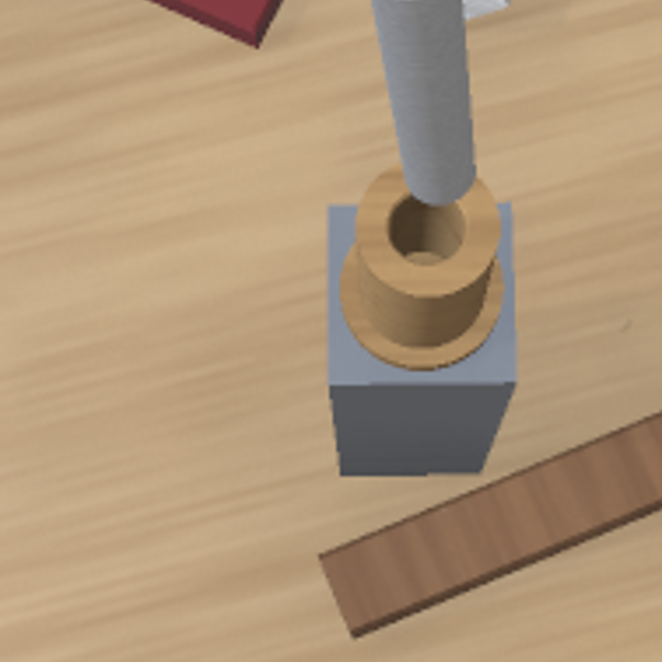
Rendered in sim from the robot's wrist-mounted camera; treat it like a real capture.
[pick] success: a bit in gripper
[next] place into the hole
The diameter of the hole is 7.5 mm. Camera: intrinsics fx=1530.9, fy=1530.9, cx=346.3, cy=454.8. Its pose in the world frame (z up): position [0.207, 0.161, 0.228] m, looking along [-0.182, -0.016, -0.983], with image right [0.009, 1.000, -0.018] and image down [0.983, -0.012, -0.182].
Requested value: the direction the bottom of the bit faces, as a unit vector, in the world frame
[0.05, 0.09, -0.99]
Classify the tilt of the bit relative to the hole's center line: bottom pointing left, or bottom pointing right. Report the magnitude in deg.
Right, 6°
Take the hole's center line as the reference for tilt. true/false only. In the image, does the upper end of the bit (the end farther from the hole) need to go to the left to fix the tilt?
false
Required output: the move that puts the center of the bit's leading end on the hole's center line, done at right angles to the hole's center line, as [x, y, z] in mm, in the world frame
[-2.1, -0.4, 0.0]
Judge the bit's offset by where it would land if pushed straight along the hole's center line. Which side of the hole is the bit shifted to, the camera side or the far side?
The camera side, 2.0 mm.
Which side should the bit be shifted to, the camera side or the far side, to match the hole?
The far side, 2.0 mm.
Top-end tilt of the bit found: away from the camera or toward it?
The top end is tilted 2° away from the camera.
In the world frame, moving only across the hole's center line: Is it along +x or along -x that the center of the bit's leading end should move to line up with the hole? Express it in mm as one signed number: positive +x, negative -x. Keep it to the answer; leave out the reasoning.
-2.1
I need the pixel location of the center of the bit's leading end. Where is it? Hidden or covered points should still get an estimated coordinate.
[440, 174]
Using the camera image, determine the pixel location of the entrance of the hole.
[427, 226]
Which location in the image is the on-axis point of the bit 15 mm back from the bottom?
[429, 94]
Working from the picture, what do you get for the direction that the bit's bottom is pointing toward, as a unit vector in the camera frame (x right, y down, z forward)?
[0.11, 0.23, 0.97]
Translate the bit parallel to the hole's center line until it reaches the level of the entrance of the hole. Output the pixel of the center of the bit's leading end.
[431, 246]
